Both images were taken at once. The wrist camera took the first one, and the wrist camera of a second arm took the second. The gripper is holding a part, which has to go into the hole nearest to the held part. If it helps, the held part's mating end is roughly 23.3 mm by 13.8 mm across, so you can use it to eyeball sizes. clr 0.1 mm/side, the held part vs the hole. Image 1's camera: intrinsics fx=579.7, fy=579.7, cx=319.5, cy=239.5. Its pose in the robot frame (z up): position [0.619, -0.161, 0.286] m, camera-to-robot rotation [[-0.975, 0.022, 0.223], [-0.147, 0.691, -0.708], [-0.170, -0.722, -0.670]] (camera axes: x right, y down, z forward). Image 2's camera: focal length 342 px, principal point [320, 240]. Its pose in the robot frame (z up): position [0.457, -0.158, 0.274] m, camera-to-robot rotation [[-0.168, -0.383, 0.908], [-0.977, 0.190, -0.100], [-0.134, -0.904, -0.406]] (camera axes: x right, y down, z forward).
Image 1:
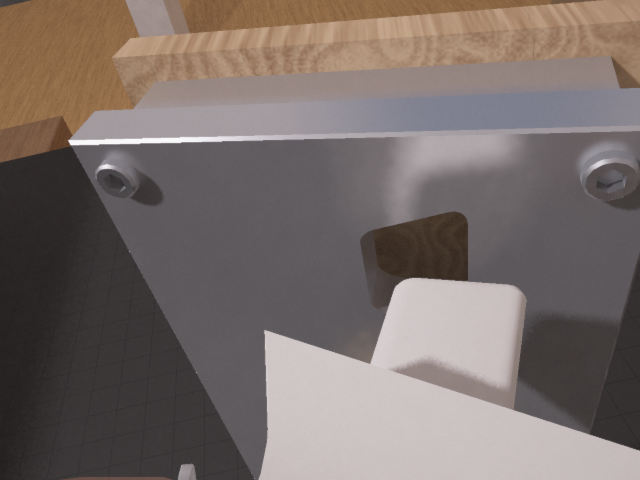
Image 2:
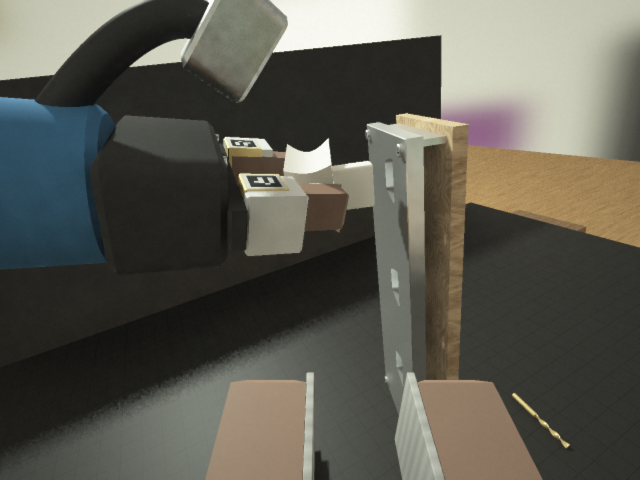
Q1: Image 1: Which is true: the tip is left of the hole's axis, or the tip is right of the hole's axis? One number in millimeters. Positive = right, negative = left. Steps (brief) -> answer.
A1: Tip at [443, 329], hole at [415, 275]
Gap along the axis ≈ 10.2 mm
Pushed straight in, it lands at [448, 268]
Its miss has a component of 32.4 px right
Scale that way ≈ 7.51 px/mm
Offset = 32.4 / 7.51 = 4.3 mm
Answer: +4.3

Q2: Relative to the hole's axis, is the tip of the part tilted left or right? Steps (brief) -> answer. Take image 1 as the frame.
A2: Tip at [443, 329]
10 mm back along its center line: [427, 400]
If it were straight, that would be at [438, 402]
The difference has a component of 10.9 px left
At about 9.31 px/mm, that's 10.9 / 9.31 = 1.2 mm
Its rear end leans asin(1.2 / 10) = 7° that way, so its tip points right
Answer: right

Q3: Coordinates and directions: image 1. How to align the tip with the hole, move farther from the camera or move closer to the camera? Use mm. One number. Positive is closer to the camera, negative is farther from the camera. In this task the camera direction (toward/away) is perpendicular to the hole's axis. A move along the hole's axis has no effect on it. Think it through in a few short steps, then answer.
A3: Image 1: tip at [443, 329], hole at [415, 275]
Image 2: tip at [371, 180], hole at [389, 178]
Let g be the gap along the axis, d the offset away from image 1's camera, and s the offset to the right in image 1
s ≈ 4.3 mm
In image 1 it looks 6.1 mm out along the axis: 0.74 g + 0.67 d - 0.02 s = 6.1
In image 2 it looks -0.3 mm across the axis (down is positive): 0.93 d + 0.37 s = -0.3
Solving: g = 10.2 mm, d = -2.0 mm
Answer: -2.0

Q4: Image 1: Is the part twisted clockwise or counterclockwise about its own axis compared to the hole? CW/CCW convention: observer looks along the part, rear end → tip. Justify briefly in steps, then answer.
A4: Across its tip, its midline runs from [391, 313] to [497, 346]
Matched to the hole, that would run from [391, 321] to [499, 338]
So it's rolled about 14° clockwise
Answer: clockwise

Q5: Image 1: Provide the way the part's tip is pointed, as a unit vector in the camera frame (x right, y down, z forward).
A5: [0.32, -0.69, 0.65]

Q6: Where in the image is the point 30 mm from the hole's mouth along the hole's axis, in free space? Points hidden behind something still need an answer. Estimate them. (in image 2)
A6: [332, 187]

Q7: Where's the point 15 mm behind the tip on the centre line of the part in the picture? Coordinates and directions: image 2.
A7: [342, 184]

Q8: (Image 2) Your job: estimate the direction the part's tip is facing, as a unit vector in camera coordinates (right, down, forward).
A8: [0.99, -0.12, -0.07]

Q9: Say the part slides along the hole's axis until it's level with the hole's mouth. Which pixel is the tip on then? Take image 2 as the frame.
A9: [391, 177]
